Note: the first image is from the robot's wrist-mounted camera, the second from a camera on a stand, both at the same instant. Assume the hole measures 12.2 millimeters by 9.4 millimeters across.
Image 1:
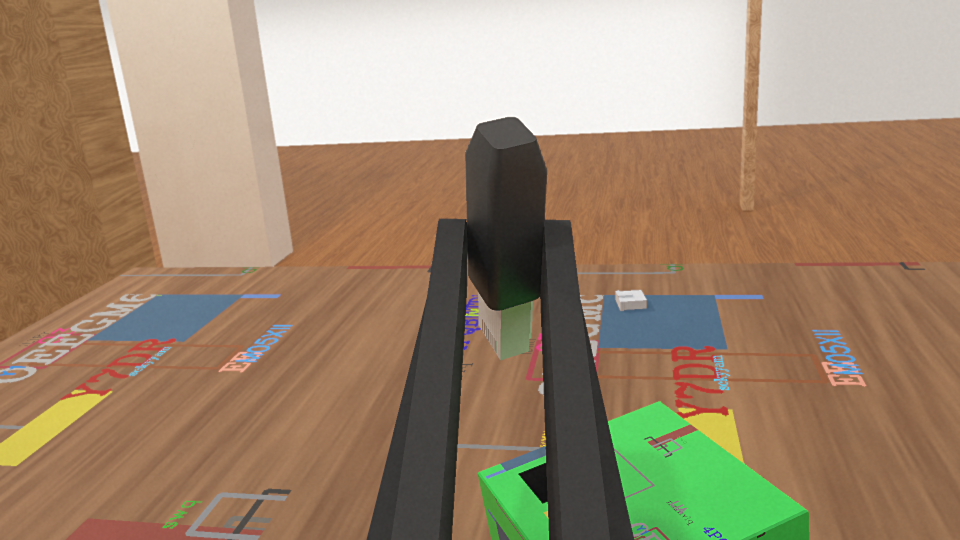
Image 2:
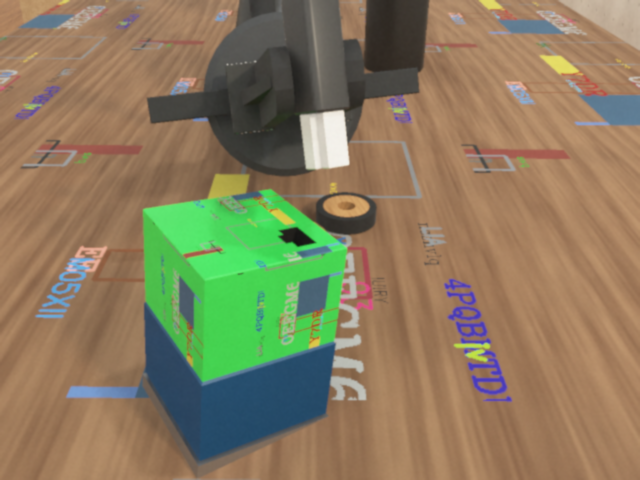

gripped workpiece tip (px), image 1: (503, 338)
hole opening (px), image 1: (544, 482)
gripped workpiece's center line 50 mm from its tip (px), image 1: (505, 135)
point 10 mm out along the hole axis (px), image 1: (538, 442)
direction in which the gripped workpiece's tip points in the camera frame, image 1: [0.01, 0.77, 0.64]
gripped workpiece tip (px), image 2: (327, 166)
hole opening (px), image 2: (297, 236)
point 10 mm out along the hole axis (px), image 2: (300, 207)
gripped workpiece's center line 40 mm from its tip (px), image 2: (311, 17)
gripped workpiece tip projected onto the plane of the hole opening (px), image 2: (317, 256)
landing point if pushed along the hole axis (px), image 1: (523, 450)
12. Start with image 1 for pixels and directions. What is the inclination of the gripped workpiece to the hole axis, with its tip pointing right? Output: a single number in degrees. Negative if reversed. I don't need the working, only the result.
-8
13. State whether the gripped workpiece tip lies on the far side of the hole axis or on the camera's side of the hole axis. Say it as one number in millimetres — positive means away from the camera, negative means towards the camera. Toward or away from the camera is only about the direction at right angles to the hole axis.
12.9
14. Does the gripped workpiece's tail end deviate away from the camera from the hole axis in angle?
no
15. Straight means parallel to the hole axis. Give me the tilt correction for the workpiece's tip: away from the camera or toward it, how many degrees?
Toward the camera, 19°
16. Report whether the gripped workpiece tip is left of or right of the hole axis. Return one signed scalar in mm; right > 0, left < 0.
-3.4
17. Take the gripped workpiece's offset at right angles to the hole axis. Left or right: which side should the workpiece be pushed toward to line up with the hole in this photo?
right
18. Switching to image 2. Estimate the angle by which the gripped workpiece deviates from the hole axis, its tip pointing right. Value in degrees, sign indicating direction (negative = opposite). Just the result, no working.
13
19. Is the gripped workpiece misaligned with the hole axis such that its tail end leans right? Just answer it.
no
